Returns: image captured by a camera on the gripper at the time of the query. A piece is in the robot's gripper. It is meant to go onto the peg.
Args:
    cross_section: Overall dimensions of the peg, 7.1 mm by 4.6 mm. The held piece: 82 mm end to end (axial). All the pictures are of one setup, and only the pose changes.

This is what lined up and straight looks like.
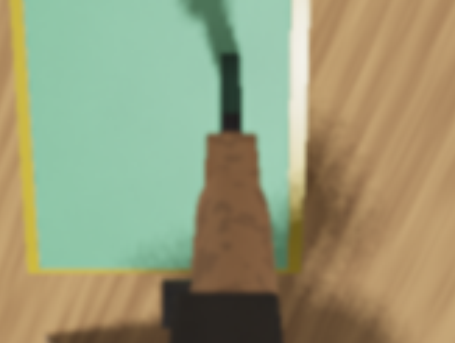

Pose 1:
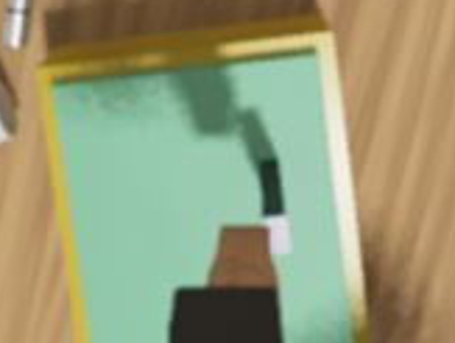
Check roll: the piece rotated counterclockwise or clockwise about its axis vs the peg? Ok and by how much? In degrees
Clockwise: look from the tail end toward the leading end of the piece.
7° clockwise
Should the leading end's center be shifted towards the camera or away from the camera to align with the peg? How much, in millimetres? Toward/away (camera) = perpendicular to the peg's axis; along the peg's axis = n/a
0.5 mm towards
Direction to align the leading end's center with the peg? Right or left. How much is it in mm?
5.9 mm right
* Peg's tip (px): (276, 235)

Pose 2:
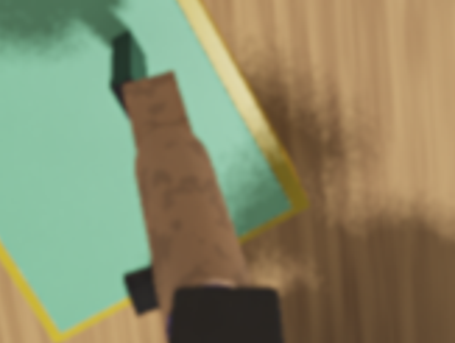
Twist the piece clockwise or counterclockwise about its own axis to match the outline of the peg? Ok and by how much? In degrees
12° counterclockwise
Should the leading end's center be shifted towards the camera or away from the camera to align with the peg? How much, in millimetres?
1.9 mm away
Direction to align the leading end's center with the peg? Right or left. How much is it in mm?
4.6 mm left
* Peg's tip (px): (129, 98)

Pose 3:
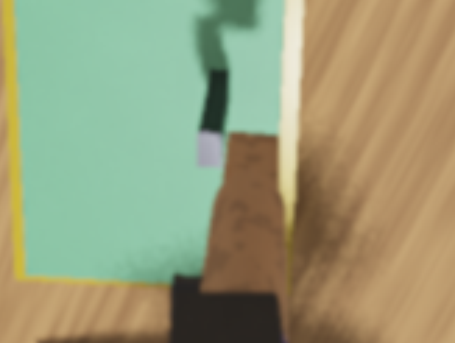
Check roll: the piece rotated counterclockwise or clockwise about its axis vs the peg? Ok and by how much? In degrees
2° clockwise
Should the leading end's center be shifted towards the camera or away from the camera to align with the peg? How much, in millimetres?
3.3 mm away
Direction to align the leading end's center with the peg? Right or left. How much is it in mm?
7.9 mm left
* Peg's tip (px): (209, 150)
